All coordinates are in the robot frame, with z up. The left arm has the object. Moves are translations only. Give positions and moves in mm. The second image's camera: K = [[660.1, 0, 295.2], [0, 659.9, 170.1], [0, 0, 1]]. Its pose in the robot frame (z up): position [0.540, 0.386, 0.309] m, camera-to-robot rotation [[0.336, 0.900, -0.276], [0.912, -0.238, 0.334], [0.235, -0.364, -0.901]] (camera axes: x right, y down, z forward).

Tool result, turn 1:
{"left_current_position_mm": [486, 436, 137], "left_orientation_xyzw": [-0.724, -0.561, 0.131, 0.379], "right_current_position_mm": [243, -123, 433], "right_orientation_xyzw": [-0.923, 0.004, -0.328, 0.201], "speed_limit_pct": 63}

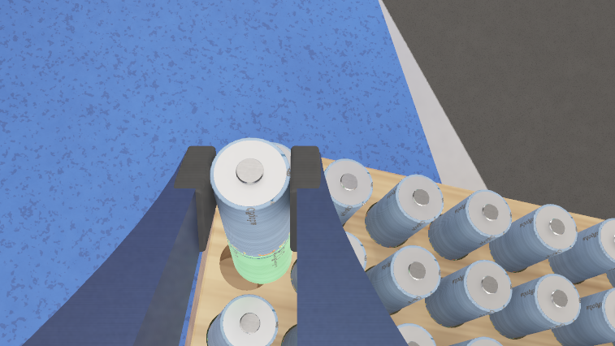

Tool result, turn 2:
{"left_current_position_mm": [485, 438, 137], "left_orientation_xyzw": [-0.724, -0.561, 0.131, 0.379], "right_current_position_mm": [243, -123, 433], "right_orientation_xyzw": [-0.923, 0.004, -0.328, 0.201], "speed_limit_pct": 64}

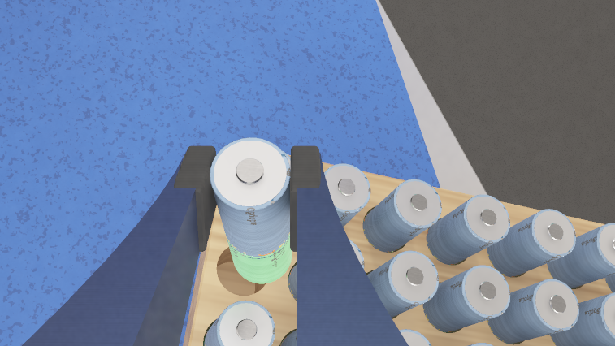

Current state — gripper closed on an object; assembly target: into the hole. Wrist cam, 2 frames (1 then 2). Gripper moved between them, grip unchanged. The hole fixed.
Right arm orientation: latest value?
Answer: [-0.923, 0.004, -0.328, 0.201]

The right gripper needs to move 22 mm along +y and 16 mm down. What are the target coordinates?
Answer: [243, -101, 417]

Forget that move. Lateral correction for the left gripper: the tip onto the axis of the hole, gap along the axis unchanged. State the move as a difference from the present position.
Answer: [-5, 2, 0]
